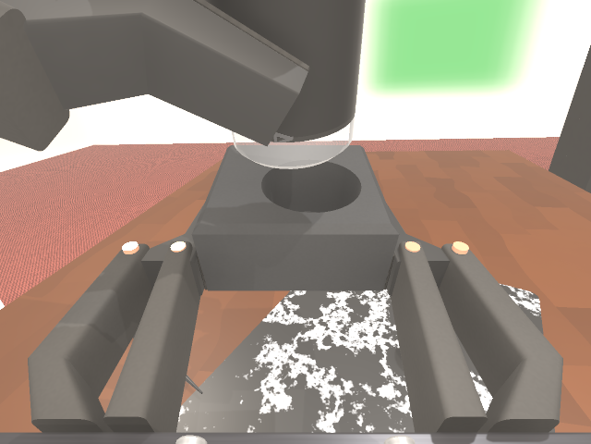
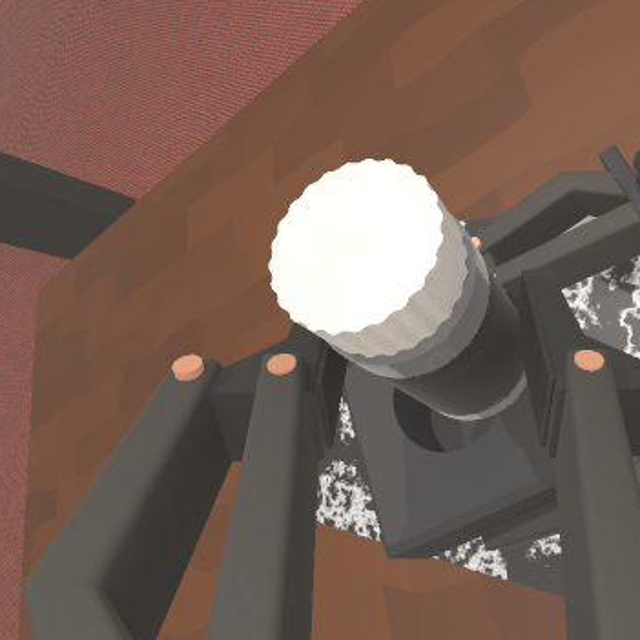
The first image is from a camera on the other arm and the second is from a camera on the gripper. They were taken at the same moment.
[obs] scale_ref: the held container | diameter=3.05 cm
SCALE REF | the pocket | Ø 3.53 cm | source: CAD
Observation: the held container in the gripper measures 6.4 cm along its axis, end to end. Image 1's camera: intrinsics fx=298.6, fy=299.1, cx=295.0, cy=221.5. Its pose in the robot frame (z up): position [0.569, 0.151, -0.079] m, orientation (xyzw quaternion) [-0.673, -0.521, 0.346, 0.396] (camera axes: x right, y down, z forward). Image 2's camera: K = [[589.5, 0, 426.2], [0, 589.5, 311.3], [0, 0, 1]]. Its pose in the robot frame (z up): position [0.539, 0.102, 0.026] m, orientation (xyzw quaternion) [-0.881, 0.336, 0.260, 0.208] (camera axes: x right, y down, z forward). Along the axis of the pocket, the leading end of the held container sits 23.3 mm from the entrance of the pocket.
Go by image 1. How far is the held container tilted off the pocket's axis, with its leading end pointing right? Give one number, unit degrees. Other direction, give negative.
3
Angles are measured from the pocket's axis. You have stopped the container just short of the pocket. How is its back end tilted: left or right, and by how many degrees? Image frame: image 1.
Left, 3°
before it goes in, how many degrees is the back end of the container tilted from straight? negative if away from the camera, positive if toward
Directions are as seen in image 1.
+6°
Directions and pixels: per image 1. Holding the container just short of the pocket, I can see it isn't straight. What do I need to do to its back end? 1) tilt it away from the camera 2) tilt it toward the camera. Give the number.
1
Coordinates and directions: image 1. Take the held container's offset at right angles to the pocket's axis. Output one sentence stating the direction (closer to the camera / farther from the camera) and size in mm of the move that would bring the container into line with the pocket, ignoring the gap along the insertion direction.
Move it 17.3 mm farther from the camera.
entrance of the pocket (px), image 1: [311, 182]
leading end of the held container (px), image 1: [293, 140]
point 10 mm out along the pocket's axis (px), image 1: [312, 156]
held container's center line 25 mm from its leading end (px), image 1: [286, 27]
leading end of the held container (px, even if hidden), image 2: [473, 359]
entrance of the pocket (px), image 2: [445, 390]
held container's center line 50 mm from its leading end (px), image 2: [390, 279]
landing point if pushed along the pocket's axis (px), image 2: [505, 382]
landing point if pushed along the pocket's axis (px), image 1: [293, 211]
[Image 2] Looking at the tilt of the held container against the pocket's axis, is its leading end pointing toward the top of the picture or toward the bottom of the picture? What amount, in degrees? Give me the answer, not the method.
up, 1 degree
